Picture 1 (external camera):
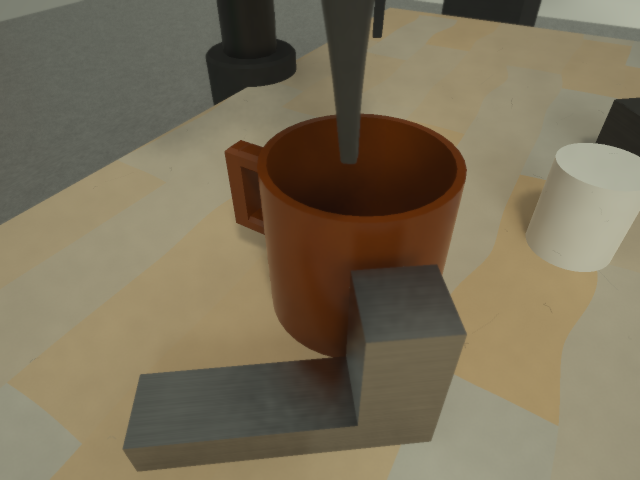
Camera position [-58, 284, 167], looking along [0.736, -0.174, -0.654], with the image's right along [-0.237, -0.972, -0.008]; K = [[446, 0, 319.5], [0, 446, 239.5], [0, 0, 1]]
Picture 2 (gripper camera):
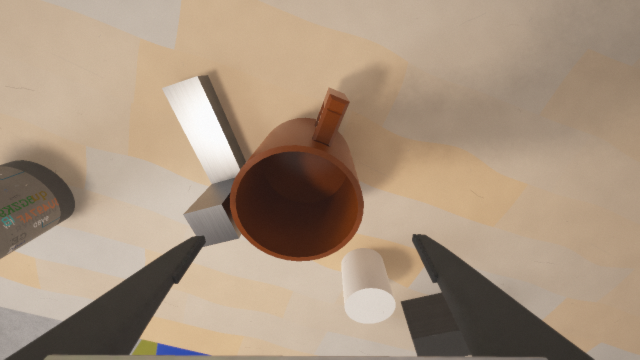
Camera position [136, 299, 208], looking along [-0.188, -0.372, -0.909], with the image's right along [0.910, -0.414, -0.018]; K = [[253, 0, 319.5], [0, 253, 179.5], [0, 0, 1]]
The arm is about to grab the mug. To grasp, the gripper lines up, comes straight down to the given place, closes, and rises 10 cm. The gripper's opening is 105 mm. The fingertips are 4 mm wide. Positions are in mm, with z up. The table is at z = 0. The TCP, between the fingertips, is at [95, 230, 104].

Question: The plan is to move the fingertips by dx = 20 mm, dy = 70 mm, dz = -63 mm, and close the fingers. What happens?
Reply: The fingers miss it, and close on air.
